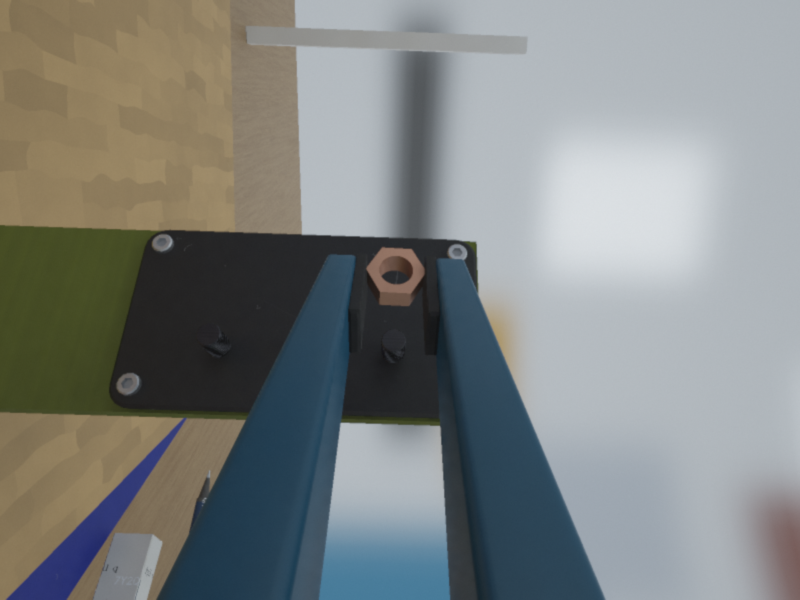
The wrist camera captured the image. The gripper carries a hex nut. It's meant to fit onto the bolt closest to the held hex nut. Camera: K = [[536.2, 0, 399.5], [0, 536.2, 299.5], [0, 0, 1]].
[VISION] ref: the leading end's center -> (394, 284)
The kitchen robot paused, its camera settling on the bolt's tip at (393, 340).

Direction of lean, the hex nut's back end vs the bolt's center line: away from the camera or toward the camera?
away
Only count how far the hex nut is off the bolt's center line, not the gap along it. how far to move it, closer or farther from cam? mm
closer, 1.3 mm
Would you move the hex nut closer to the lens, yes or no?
Yes
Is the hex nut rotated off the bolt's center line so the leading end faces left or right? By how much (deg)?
left, 2.4 degrees
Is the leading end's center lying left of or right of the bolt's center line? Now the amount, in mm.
left, 0.2 mm
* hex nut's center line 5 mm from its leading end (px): (396, 270)
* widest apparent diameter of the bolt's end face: 24 px
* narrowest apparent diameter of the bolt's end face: 23 px
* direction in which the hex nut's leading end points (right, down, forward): [-0.07, 0.48, 0.87]
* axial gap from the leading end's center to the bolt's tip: 27.6 mm
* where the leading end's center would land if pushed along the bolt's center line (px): (393, 335)
